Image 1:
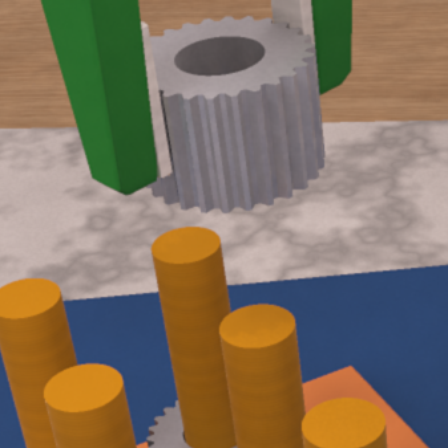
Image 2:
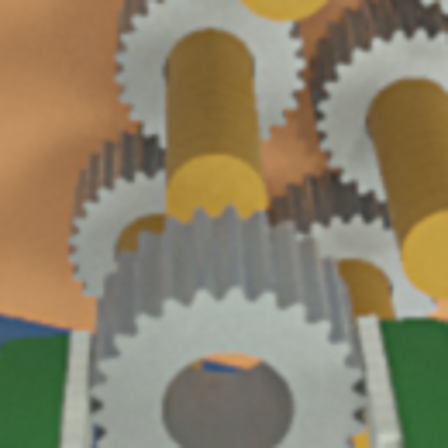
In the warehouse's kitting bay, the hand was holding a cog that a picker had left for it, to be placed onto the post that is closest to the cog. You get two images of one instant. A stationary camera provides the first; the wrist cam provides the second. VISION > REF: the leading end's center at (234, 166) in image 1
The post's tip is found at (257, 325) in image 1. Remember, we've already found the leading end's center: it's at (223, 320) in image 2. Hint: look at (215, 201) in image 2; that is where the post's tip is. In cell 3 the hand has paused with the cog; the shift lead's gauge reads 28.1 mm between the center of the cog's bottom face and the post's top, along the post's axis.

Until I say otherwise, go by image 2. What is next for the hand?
It's lined up and straight, so guide it straight on.
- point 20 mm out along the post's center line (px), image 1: (242, 214)
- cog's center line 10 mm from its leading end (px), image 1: (226, 103)
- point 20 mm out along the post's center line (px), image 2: (219, 282)
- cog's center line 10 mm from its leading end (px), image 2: (225, 370)
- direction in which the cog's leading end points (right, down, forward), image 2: [0.03, -0.47, 0.88]
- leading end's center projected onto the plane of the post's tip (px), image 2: (217, 201)
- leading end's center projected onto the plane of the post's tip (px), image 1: (255, 326)
